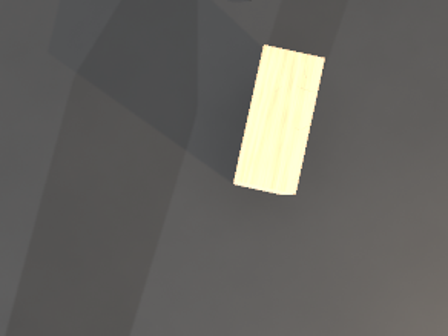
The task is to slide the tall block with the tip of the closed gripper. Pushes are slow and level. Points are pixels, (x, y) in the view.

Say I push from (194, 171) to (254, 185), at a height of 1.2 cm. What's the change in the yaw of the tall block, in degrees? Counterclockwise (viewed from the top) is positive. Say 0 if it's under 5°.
22
